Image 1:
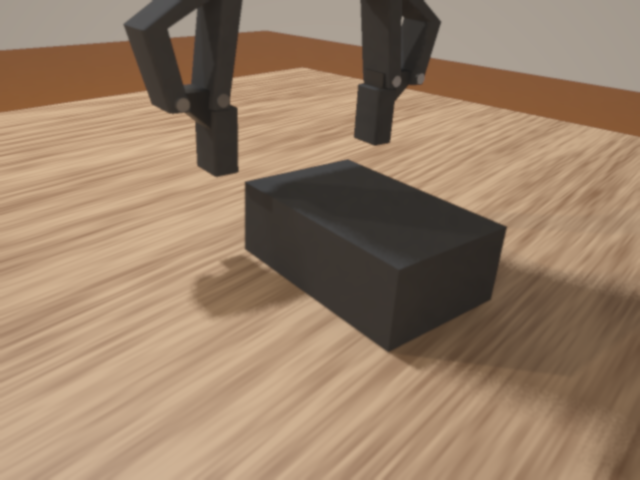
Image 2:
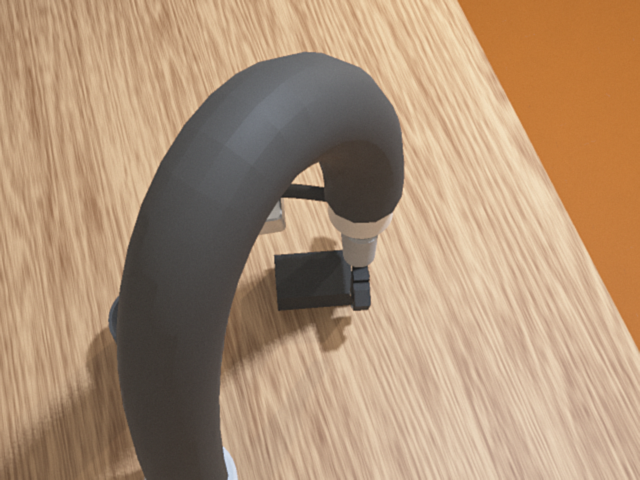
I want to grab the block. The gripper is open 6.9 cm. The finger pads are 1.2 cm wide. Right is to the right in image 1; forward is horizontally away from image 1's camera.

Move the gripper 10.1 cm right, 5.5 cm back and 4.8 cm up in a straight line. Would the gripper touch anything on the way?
No.
